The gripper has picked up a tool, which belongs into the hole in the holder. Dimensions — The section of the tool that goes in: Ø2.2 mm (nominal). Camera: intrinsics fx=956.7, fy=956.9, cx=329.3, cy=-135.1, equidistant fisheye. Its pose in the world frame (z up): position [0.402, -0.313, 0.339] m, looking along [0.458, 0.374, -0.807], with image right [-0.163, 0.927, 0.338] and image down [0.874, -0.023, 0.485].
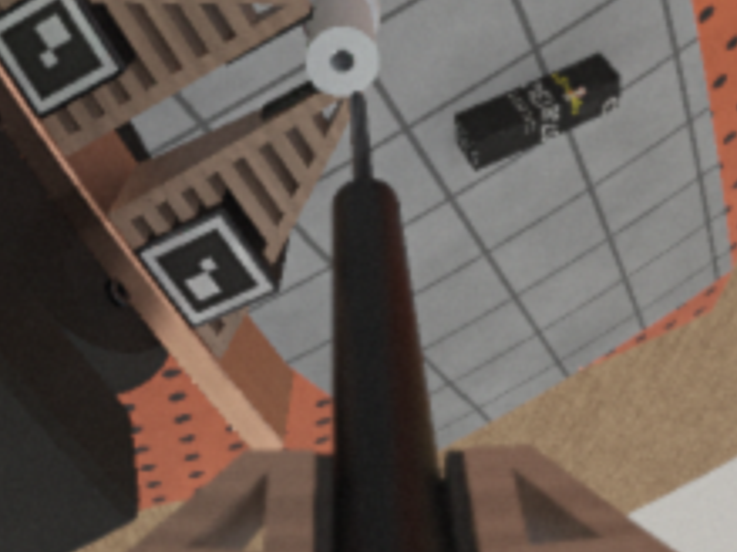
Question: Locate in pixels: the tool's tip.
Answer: [356, 91]

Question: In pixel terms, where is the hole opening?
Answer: [342, 61]

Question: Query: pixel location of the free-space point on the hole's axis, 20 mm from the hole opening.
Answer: [344, 114]

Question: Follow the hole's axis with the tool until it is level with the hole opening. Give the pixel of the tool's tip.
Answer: [355, 75]

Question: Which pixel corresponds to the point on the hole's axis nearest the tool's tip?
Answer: [342, 76]

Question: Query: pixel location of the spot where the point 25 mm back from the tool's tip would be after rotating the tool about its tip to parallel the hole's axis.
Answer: [362, 170]

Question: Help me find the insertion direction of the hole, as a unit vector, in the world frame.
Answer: [0.36, 0.38, -0.85]

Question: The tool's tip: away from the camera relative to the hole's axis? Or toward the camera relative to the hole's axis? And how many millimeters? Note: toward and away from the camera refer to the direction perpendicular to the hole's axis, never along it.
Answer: away, 2 mm

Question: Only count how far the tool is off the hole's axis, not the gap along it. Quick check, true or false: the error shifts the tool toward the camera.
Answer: False

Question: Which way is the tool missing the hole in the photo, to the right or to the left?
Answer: It's missing it to the right.

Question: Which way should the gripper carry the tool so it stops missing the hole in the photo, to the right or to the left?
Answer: It should carry it to the left.

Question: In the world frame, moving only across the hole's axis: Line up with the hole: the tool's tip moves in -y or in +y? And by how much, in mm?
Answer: -y, 2 mm

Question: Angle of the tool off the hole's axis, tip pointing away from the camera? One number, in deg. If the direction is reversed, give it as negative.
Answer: 0

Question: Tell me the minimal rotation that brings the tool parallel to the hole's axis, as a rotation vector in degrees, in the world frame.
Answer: [0, 0, 0]
